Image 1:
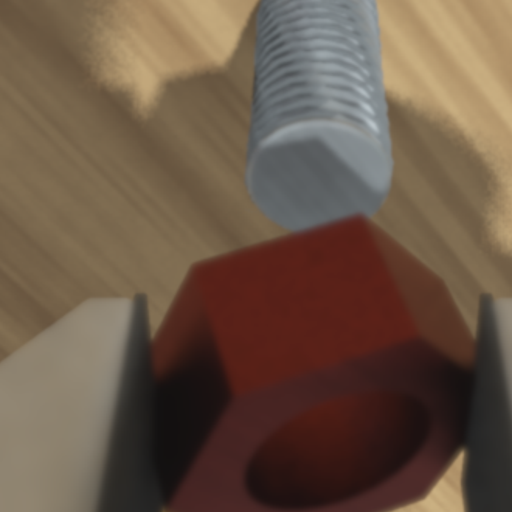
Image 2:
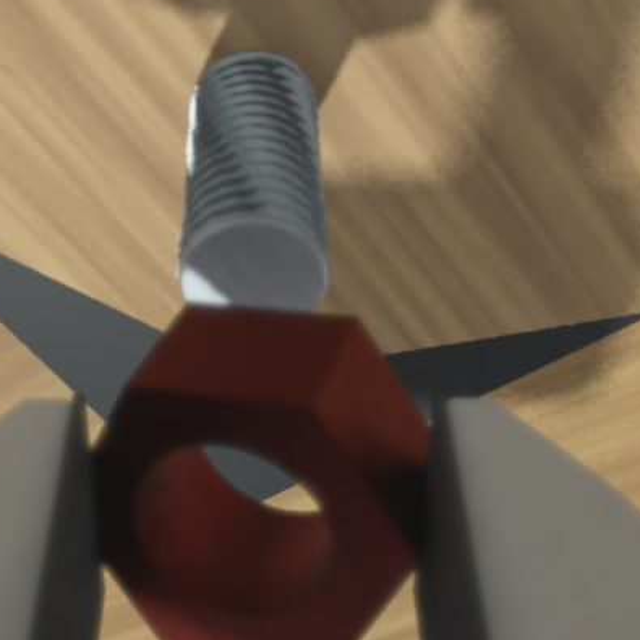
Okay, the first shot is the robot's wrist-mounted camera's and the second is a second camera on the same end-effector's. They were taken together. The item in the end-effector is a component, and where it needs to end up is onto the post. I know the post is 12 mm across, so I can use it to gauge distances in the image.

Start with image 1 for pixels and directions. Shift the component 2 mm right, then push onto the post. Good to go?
No. Swing the component's back end 18° left and 8° to the near side, pivoting on its leading end. Then make that move, and slide it straight on.
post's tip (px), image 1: [319, 182]
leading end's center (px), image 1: [290, 325]
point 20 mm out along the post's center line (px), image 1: [320, 370]
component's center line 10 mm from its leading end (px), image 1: [338, 450]
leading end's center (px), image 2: [283, 434]
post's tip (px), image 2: [253, 281]
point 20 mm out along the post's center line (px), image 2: [251, 477]
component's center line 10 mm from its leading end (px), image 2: [232, 532]
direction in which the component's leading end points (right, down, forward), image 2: [0.31, -0.40, 0.86]
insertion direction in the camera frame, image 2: [0.00, -0.55, 0.84]
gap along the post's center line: 16 mm
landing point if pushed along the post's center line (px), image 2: [279, 282]
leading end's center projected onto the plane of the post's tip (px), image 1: [293, 180]
